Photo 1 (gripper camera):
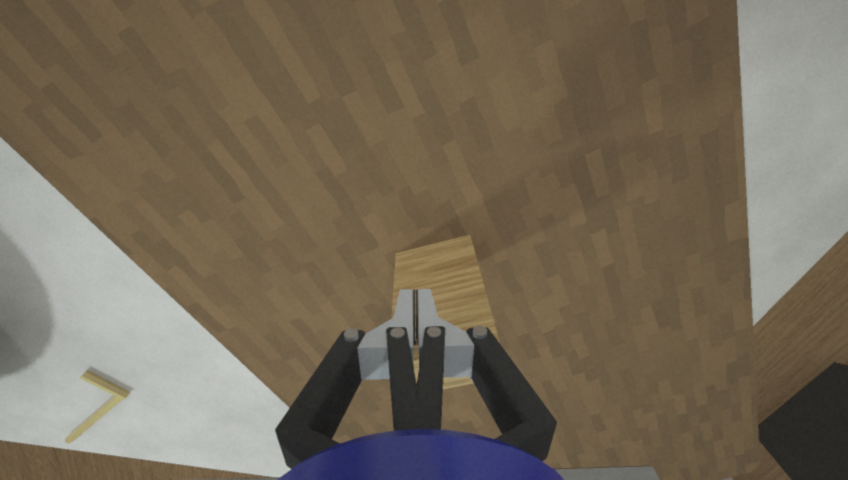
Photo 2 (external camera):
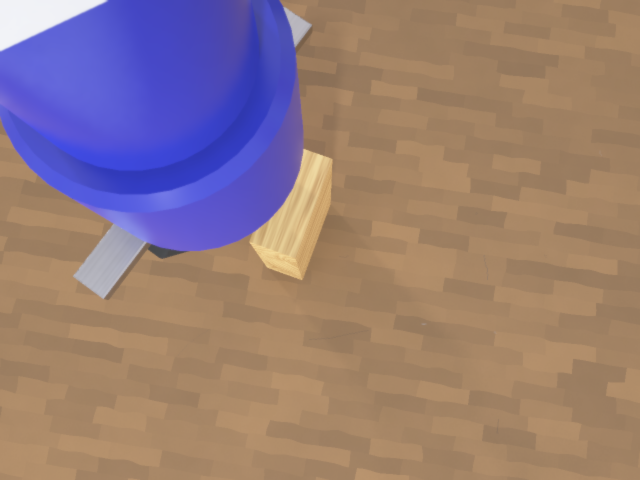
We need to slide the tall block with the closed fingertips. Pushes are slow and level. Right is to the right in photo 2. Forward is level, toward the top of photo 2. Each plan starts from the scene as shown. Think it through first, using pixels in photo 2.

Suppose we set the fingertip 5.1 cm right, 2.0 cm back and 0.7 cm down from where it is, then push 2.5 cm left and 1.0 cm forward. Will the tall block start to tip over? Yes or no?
Center of mass: (295, 220)
Path: (346, 245) to (290, 224)
The push is 6.5 cm up, and the edge of the base is 1.1 cm past the center of mass.
Tipping takes table friction over about 0.2, and most tables have more.
Answer: Yes

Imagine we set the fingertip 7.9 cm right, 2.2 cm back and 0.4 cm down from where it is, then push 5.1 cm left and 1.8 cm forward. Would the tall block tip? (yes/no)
Center of mass: (295, 220)
Path: (409, 250) to (294, 209)
The push is 6.7 cm up, and the edge of the base is 1.0 cm past the center of mass.
Tipping takes table friction over about 0.1, and most tables have more.
Answer: yes
